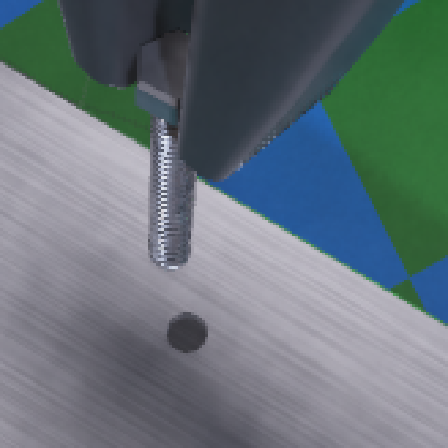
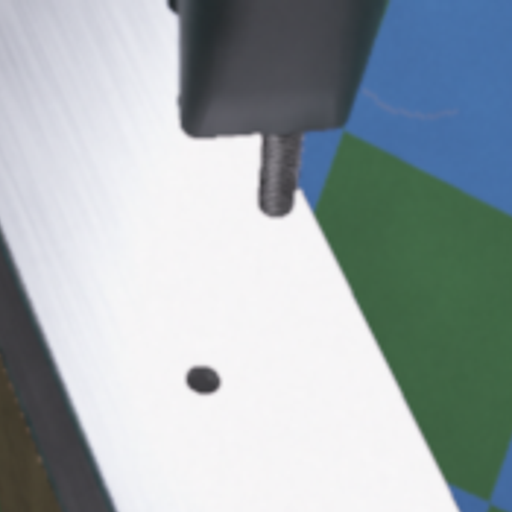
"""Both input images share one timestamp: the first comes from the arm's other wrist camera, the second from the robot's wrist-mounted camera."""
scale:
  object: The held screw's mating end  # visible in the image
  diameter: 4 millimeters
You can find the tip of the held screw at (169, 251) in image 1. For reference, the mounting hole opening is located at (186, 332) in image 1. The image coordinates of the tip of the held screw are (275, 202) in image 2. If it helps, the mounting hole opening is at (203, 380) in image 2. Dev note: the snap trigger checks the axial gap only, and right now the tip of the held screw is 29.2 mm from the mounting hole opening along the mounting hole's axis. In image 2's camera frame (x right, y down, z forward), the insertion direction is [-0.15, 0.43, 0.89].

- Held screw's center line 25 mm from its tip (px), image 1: (177, 77)
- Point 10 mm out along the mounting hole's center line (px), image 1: (188, 303)
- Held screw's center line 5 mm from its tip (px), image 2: (278, 172)
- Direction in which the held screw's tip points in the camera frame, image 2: [0.00, 0.28, 0.96]
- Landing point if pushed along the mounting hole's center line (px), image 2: (223, 383)
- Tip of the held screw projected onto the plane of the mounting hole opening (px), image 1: (168, 344)
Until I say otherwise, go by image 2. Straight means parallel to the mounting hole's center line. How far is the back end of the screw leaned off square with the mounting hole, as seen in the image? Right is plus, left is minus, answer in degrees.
-6°
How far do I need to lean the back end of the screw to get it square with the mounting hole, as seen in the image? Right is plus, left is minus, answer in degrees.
6°
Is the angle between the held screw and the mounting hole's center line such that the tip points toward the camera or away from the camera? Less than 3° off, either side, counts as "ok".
Away
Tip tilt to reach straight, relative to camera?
11° toward the camera.
